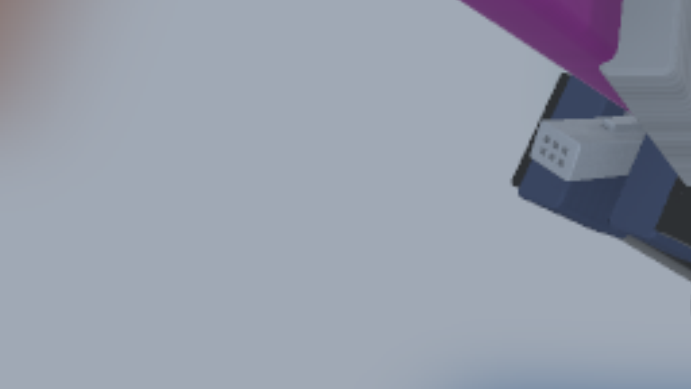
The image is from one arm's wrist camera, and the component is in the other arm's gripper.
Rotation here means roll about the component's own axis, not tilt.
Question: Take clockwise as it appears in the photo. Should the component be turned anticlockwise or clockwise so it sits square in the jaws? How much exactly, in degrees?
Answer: 14° anticlockwise

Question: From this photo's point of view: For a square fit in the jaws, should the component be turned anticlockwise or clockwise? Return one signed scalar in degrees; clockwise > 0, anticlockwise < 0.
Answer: -14

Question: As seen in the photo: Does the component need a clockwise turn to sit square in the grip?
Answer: No

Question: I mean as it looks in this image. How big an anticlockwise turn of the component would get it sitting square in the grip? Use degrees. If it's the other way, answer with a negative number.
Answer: +14
